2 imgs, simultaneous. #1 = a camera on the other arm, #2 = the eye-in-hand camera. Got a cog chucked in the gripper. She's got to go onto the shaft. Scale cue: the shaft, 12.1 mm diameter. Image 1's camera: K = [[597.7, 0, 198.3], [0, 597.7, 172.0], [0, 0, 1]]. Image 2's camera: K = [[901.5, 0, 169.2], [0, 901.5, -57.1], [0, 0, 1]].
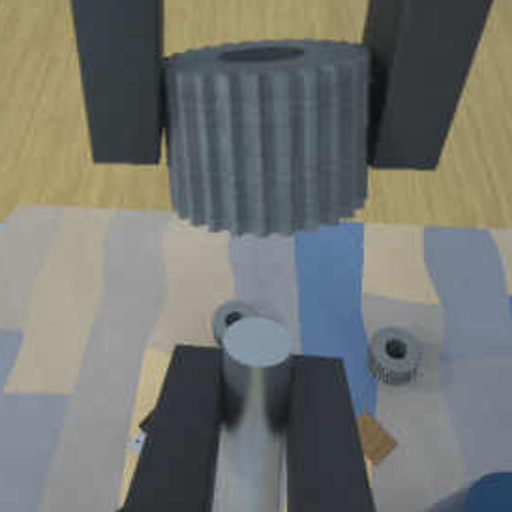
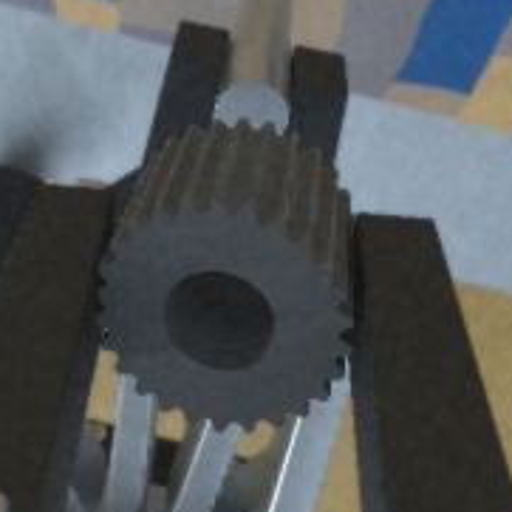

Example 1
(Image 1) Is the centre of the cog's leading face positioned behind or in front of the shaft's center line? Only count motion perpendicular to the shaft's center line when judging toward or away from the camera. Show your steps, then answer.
Image 1: leading end at [267, 194], shaft at [258, 340]
Image 2: leading end at [243, 218], shaft at [251, 114]
Let g be the gap along the axis, d the offset away from image 1's camera, and s the offset to the right in image 1
s ≈ 0.2 mm
In image 1 it looks 21.7 mm out along the axis: 0.73 g + 0.68 d = 21.7
In image 2 it looks 13.9 mm out along the axis: 0.54 g - 0.84 d + 0.09 s = 13.9
Solving: g = 28.2 mm, d = 1.6 mm
So: behind
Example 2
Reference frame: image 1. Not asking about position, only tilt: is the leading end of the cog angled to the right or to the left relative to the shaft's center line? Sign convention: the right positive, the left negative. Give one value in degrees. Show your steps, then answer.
Leading end at [267, 194]
20 mm back along its center line: [261, 65]
If it were straight, that would be at [273, 69]
The difference has a component of 12.3 px to the left
At about 7.15 px/mm, that's 12.3 / 7.15 = 1.7 mm
Its rear end leans asin(1.7 / 20) = 5° that way, so its leading end points to the right
So: 5
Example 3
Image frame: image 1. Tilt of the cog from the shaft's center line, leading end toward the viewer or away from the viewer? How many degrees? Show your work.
Leading end at [267, 194]
20 mm back along its center line: [261, 65]
If it were straight, that would be at [273, 69]
The difference has a component of 4.9 px away from the viewer
At about 2.13 px/mm, that's 4.9 / 2.13 = 2.3 mm
Its rear end leans asin(2.3 / 20) = 7° that way, so its leading end points toward the viewer
So: toward, 7 deg
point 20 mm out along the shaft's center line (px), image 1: [263, 244]
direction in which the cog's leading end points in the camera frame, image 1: [0.08, 0.94, 0.34]
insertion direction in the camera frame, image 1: [0.01, 0.89, 0.46]
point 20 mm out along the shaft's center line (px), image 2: [243, 190]
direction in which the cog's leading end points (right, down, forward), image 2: [0.21, -0.24, 0.95]
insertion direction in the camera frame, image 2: [0.14, -0.37, 0.92]
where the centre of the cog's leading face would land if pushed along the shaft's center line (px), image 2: [255, 106]
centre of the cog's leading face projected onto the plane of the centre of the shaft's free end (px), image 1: [259, 334]
